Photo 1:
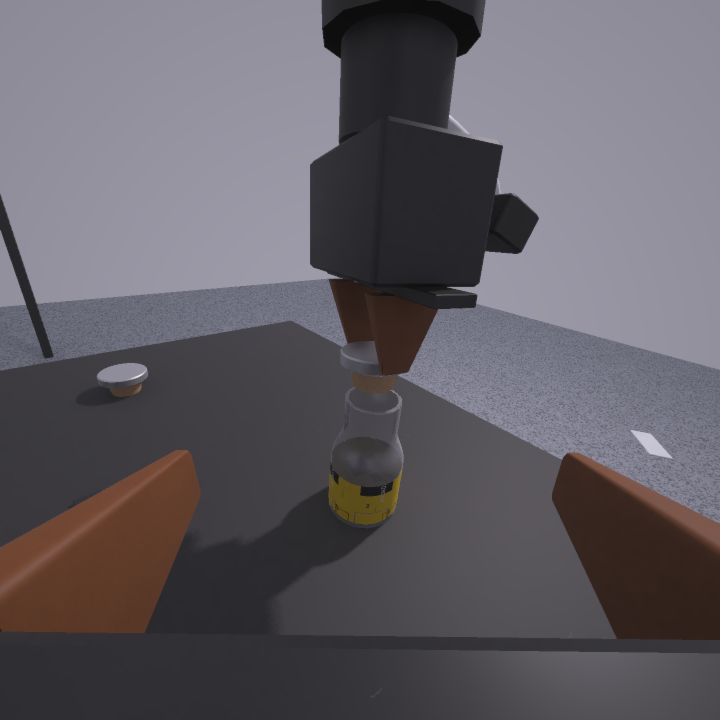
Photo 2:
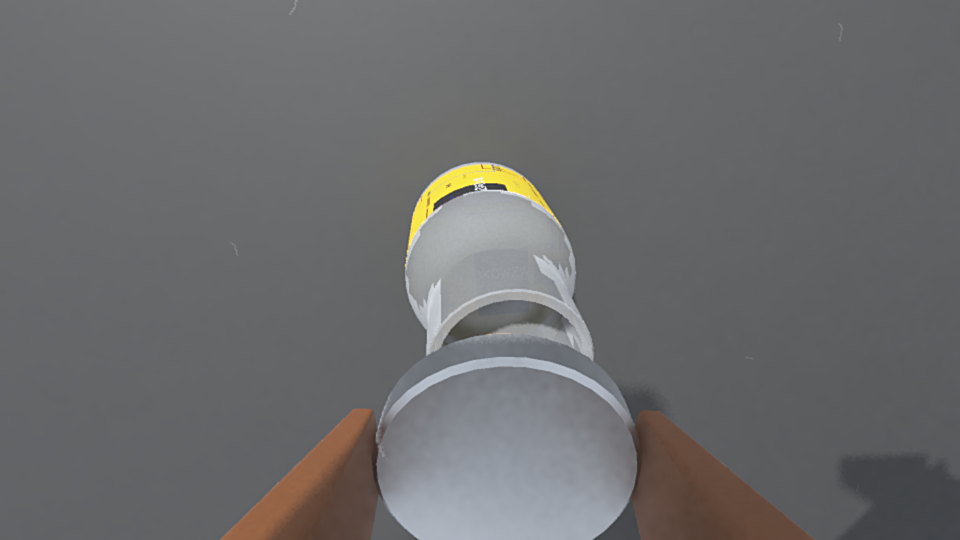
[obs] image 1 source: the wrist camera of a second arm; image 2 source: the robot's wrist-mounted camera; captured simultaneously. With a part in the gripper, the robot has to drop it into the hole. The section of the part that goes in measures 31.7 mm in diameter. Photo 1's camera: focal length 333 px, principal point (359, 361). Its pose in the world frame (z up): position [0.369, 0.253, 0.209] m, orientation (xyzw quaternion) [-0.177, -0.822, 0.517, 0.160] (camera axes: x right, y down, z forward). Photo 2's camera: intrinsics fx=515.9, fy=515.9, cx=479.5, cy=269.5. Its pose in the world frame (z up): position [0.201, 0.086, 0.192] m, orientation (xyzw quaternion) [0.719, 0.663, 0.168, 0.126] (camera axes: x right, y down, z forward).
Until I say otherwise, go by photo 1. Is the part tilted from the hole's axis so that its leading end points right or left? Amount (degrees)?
2° right

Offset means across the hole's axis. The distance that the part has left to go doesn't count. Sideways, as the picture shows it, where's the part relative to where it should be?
Too far left

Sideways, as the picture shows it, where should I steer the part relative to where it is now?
Further right

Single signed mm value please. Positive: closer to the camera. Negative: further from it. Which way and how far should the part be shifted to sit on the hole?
2.6

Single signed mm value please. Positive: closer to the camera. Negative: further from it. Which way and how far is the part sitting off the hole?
-2.6

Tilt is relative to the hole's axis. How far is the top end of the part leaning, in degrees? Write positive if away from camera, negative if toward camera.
+4°

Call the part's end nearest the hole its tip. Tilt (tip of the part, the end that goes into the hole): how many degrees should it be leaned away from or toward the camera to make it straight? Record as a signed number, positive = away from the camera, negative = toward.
4°
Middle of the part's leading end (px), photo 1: (373, 384)
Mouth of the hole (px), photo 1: (373, 397)
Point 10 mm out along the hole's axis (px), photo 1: (375, 384)
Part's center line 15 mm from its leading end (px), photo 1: (374, 363)
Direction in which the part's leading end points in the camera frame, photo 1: [-0.05, 0.94, 0.34]
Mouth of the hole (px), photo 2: (511, 365)
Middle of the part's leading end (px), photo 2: (502, 388)
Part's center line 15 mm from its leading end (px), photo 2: (504, 439)
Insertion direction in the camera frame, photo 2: [-0.07, -0.40, 0.91]
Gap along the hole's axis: 8.2 mm
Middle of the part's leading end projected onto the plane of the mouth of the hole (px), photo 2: (497, 365)
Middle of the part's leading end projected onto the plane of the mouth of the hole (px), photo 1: (372, 395)

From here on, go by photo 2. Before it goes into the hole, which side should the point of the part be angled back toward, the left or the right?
It should be angled back toward the left.

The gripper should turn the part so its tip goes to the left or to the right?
So the tip goes to the left.
